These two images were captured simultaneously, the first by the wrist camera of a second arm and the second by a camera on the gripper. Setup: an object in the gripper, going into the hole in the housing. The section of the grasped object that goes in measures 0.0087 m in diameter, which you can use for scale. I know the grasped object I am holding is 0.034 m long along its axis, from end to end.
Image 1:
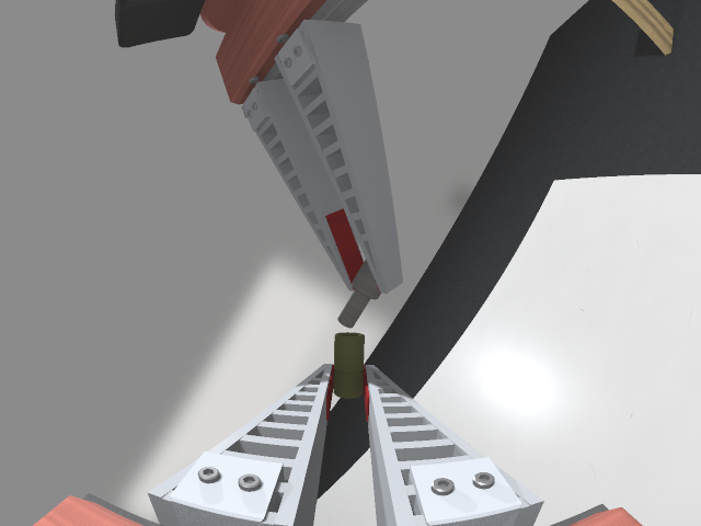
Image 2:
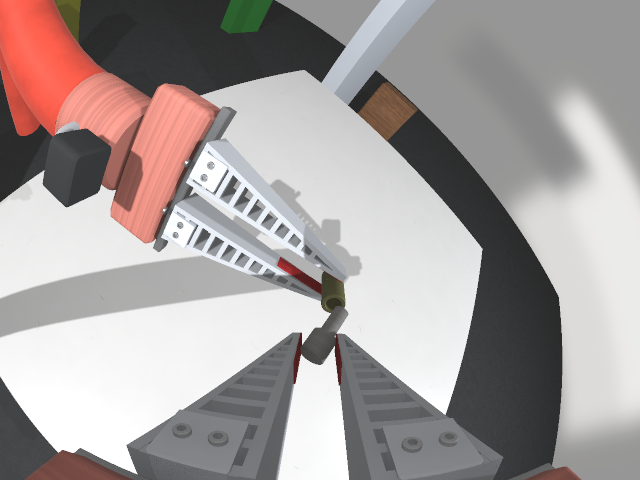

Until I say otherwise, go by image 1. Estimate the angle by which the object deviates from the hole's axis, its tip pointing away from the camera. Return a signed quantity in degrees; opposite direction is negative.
18
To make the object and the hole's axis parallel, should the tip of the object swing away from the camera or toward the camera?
Toward
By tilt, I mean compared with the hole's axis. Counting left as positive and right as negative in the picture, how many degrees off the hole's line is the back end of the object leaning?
-28°
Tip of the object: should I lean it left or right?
Right.
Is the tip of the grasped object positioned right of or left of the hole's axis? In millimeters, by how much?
2.2 mm left
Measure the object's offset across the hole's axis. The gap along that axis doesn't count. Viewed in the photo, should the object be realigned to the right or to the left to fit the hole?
Right
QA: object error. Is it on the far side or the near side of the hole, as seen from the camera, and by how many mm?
Far side, 4.1 mm
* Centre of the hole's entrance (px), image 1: [349, 334]
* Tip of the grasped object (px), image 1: [345, 322]
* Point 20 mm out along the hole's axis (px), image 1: [350, 292]
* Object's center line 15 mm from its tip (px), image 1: [360, 297]
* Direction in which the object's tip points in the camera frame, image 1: [-0.48, 0.84, 0.24]
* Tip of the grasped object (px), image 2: [341, 311]
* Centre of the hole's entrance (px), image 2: [333, 304]
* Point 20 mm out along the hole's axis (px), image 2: [334, 328]
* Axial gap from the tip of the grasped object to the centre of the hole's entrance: 5.2 mm
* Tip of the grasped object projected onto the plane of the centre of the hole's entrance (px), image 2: [341, 305]
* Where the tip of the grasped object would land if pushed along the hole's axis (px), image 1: [345, 333]
